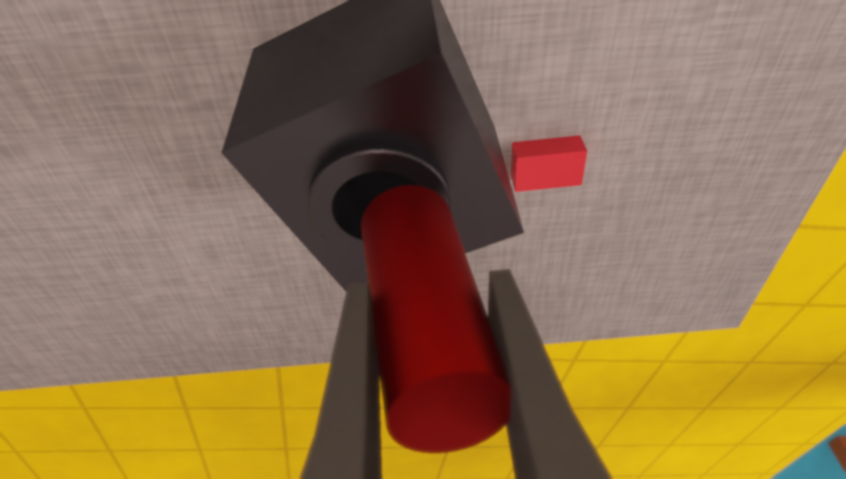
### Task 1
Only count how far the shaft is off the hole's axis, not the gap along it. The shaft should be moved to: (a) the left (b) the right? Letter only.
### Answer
a
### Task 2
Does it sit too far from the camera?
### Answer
No.
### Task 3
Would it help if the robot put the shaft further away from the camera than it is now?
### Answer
Yes
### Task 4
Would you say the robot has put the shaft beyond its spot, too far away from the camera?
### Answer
No
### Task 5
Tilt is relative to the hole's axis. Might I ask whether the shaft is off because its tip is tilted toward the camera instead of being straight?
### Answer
No
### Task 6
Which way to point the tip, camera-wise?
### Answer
Toward the camera.
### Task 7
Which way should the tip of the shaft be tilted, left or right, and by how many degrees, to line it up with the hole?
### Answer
Right, 5 degrees
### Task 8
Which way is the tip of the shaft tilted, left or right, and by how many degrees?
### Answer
Left, 5 degrees
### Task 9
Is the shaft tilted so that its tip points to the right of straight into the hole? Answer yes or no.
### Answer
no
